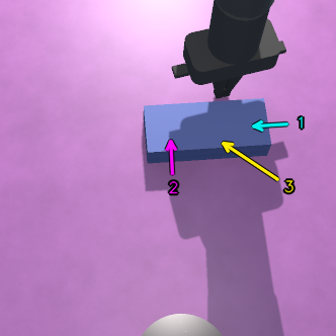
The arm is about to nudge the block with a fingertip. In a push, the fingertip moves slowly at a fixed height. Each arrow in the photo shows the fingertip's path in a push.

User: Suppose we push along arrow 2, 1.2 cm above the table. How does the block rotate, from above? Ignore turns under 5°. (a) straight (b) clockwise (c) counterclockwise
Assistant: b

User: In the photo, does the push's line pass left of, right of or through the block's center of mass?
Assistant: Left of it

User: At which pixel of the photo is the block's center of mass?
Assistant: [205, 130]

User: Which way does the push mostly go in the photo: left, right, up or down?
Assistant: up
